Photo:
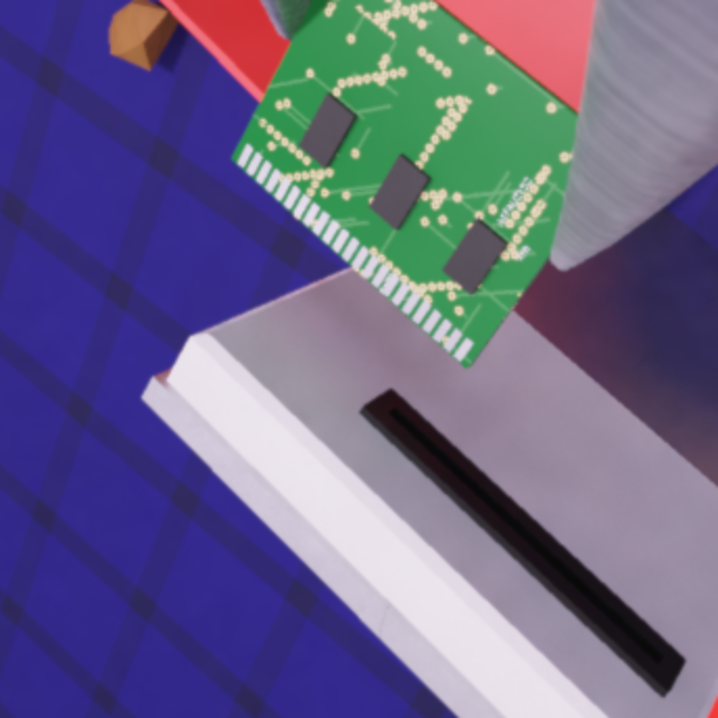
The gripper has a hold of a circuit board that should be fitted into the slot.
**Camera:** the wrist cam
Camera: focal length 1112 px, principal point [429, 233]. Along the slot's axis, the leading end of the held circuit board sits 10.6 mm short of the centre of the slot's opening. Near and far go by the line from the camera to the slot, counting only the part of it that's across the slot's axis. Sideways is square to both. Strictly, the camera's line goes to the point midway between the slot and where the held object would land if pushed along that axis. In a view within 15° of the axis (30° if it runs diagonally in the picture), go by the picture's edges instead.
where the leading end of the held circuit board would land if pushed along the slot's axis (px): [315, 311]
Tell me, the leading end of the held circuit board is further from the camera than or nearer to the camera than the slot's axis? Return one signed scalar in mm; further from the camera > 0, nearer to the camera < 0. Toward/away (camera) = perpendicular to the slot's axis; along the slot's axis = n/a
13.8
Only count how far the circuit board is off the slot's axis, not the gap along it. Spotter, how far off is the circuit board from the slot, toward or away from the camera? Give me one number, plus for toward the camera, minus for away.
-13.8 mm
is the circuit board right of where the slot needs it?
no
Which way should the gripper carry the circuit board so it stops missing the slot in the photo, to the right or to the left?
It should carry it to the right.
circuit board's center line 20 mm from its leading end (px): [412, 152]
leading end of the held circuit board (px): [346, 259]
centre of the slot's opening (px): [520, 529]
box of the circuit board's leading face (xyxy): [232, 159, 469, 368]
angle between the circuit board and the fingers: 48°
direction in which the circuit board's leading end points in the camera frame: [-0.48, 0.75, 0.46]
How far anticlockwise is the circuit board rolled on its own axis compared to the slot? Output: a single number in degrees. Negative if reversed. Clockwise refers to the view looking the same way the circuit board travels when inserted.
0
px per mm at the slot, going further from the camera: 4.6
